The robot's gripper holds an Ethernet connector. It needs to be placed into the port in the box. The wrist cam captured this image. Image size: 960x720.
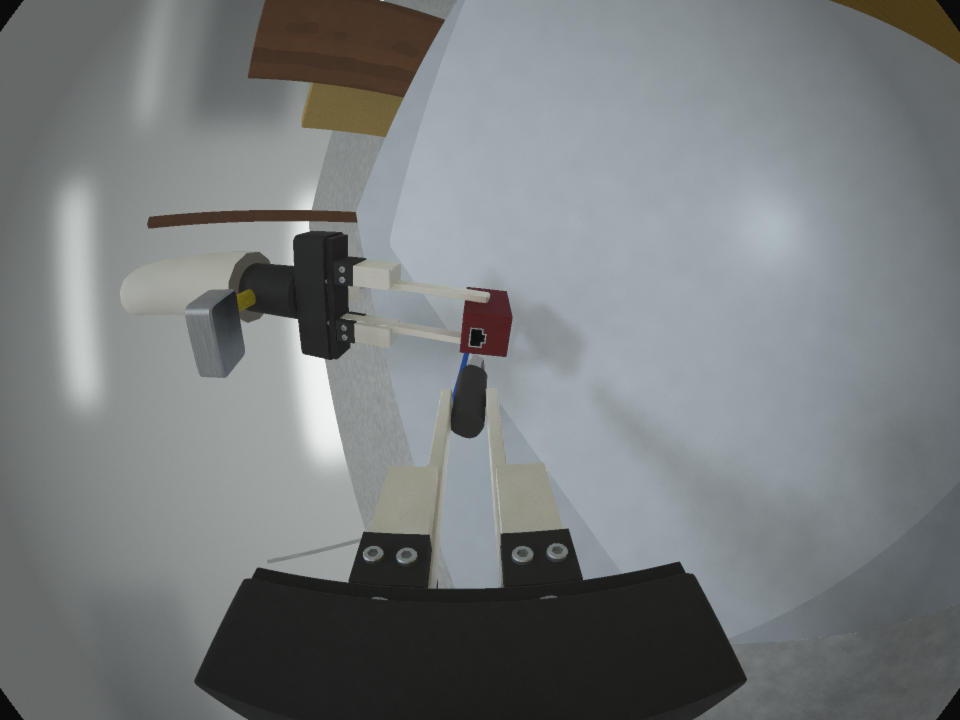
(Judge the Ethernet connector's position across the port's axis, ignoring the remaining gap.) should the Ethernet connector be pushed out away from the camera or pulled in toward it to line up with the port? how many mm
pulled in toward the camera, 3.4 mm
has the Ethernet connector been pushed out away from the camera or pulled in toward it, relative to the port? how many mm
pushed out away from the camera, 3.4 mm
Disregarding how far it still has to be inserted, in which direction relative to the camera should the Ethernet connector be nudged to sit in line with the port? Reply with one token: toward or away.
toward
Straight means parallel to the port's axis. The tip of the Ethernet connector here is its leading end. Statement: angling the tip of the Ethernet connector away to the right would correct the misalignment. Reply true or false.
false
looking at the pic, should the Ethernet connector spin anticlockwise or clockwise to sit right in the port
anticlockwise
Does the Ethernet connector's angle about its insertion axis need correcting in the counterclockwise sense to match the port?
Yes.
